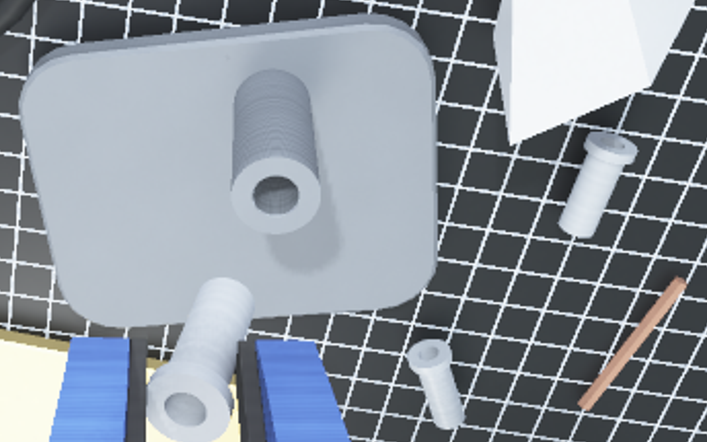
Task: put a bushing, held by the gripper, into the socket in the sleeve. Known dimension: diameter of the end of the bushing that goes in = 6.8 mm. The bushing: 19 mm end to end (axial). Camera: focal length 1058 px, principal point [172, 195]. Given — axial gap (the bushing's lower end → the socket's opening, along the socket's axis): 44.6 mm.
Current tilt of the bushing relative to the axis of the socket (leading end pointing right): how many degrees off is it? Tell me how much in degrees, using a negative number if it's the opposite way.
+11
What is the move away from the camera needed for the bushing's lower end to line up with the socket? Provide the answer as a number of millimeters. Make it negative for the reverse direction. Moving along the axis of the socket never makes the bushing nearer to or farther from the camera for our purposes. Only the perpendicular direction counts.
+12.2
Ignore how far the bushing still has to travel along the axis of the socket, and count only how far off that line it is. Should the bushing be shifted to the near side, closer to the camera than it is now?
No
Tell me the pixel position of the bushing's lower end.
[226, 302]
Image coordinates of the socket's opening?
[276, 196]
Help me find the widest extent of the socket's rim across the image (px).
46
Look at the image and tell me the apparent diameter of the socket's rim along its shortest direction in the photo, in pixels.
39
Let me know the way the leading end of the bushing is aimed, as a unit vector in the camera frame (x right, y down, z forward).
[0.26, -0.48, 0.84]
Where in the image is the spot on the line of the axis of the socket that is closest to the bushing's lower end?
[284, 383]
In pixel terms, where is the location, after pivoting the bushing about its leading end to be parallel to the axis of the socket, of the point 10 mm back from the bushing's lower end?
[224, 357]
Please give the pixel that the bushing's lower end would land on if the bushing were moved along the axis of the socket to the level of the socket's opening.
[231, 127]
